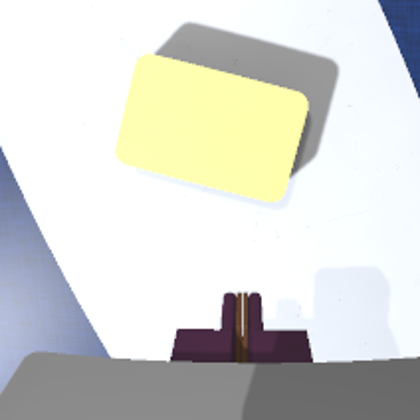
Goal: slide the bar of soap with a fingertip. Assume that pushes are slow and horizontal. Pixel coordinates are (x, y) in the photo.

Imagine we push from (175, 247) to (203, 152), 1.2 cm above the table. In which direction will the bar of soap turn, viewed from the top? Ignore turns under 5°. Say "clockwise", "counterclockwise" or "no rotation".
no rotation
